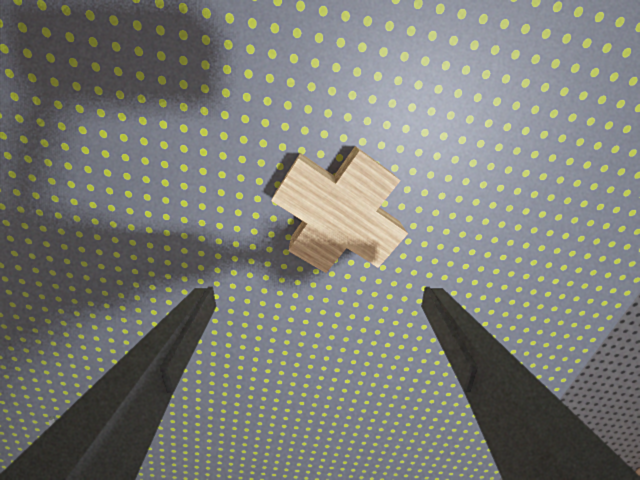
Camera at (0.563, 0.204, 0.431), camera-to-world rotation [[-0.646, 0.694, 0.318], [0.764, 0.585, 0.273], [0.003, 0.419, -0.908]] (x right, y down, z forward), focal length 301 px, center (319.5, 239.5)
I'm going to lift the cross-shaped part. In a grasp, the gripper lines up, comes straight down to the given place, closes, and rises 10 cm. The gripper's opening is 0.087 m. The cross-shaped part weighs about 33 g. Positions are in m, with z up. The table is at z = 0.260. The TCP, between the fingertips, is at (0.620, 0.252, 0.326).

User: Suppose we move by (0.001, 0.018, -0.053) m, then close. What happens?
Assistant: It slips out as the fingers close.

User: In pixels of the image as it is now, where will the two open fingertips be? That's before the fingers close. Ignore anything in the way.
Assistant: (267, 261) and (413, 261)

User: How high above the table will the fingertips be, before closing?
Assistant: 0.012 m
